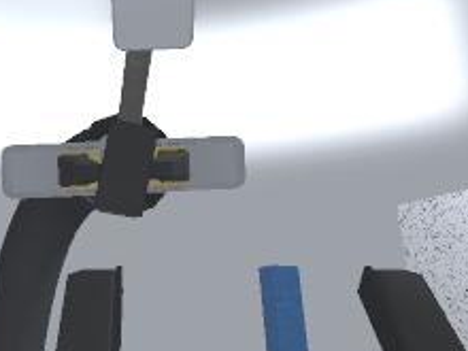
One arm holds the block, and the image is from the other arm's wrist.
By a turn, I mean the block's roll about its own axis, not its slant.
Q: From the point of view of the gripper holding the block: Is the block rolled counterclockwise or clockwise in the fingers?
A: Counterclockwise

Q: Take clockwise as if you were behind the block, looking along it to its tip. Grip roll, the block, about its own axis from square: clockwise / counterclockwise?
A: Counterclockwise

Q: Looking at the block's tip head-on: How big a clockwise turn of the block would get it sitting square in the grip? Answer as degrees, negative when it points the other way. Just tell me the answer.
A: -14

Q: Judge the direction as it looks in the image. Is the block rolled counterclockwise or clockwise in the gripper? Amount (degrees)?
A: Clockwise, 14°
